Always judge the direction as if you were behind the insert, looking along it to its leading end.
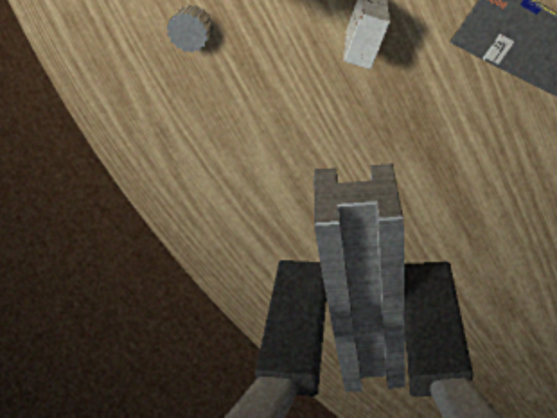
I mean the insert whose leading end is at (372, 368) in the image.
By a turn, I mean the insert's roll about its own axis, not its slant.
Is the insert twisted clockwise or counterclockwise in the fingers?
counterclockwise
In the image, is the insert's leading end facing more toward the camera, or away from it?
away
